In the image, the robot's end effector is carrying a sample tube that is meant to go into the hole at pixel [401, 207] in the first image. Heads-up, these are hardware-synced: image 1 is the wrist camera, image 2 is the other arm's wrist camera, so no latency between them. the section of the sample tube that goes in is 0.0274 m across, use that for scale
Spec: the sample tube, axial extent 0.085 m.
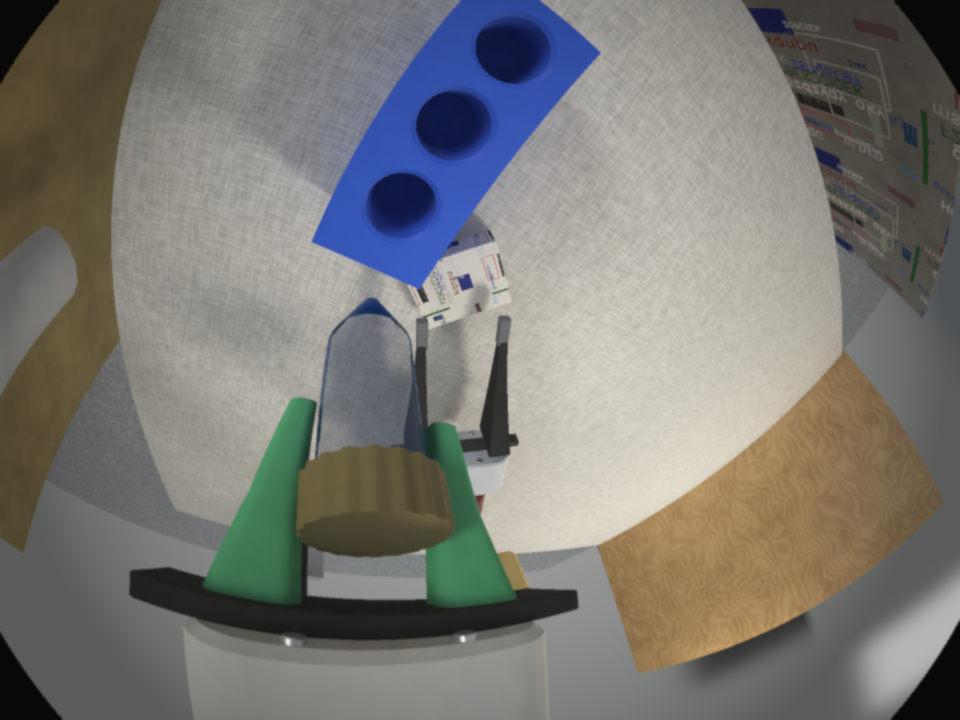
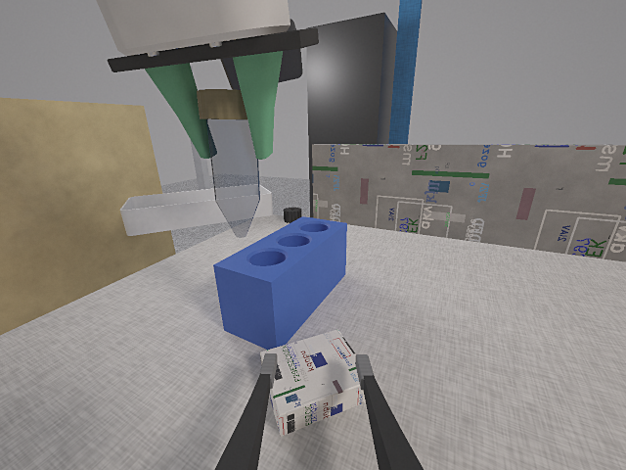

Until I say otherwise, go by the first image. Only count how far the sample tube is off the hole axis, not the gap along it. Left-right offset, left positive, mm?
7.3 mm

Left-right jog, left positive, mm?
-7.3 mm

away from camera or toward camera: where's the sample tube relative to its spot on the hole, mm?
away from camera, 29.3 mm

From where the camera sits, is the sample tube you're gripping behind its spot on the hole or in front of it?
Behind

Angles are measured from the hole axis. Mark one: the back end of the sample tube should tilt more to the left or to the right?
left

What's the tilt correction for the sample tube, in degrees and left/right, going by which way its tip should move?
3° right
